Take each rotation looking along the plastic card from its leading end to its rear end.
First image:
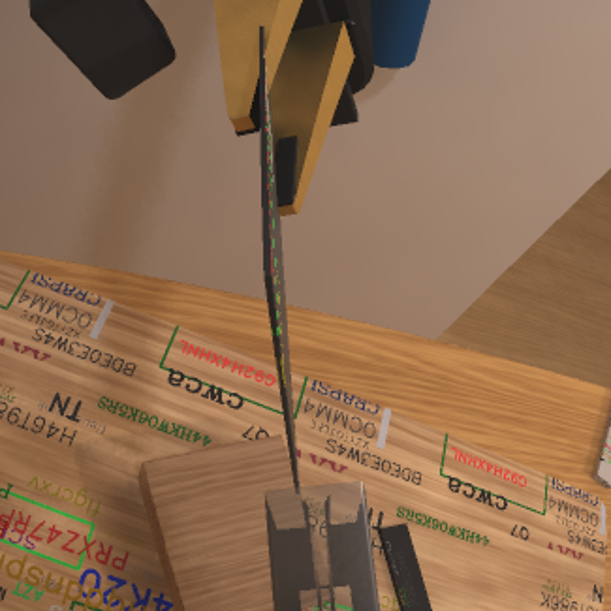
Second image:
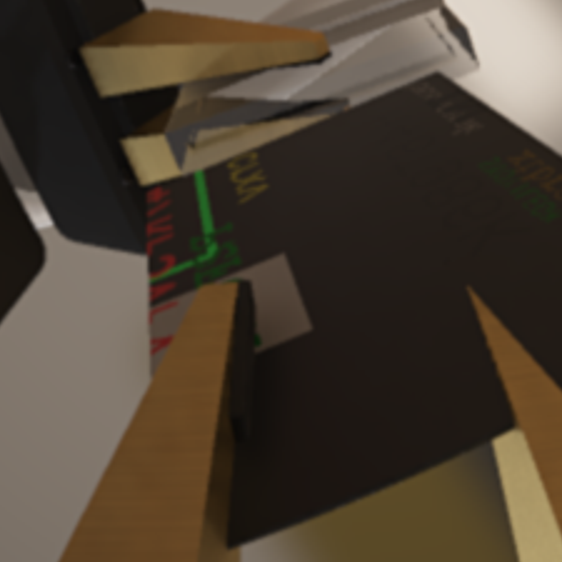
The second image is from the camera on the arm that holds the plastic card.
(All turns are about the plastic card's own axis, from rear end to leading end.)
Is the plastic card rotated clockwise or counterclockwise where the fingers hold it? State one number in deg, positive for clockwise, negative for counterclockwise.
14.7
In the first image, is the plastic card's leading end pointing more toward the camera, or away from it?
Toward
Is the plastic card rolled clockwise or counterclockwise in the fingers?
Clockwise
